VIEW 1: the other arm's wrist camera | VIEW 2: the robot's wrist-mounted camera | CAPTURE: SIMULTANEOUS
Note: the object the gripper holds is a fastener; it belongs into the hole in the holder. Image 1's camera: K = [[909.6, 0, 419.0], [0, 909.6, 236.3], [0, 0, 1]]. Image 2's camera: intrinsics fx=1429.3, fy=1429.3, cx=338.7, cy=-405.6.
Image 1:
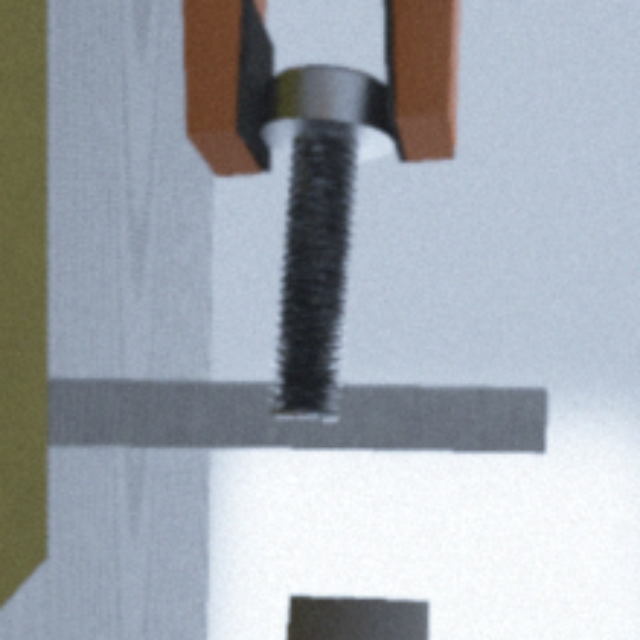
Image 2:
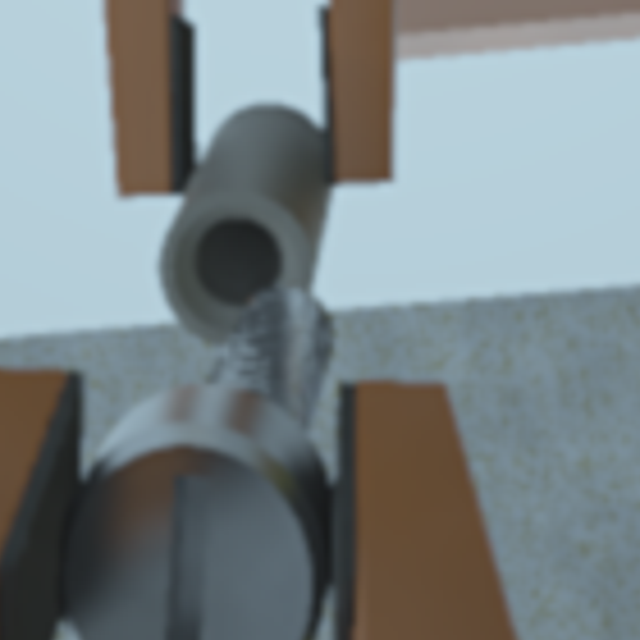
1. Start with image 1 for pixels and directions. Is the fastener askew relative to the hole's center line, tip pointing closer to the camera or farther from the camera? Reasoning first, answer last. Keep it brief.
If it were straight, the fastener would be seen about 99° from end-on
It's seen about 91° from end-on
Its back end leans 99 - 91 = 8° closer to the camera, so its tip points farther from the camera
Answer: Farther
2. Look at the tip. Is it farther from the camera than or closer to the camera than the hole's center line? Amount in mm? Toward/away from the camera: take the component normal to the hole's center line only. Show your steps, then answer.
Image 1: tip at (303, 417), hole at (360, 596)
Image 2: tip at (286, 335), hole at (236, 270)
Let g be the gap along the axis, d the offset away from image 1's camera, and s the offset to the right in image 1
s ≈ -7.2 mm
In image 1 it looks 17.5 mm out along the axis: 1.0 g + 0.02 d = 17.5
In image 2 it looks 3.1 mm out along the axis: 0.43 g + 0.79 d + 0.43 s = 3.1
Solving: g = 17.5 mm, d = -1.7 mm
Answer: Closer, 1.7 mm
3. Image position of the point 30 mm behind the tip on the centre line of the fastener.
(325, 149)
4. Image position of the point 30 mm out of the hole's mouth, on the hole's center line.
(376, 313)
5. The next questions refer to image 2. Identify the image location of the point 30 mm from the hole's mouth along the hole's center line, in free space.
(171, 460)
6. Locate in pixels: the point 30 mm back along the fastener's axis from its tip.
(213, 514)
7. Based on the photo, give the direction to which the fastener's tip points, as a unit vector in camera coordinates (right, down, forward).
[0.11, 0.16, 0.98]
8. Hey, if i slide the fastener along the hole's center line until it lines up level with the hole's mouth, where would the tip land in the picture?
(309, 240)
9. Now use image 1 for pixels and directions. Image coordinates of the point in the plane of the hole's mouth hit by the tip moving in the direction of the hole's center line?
(288, 594)
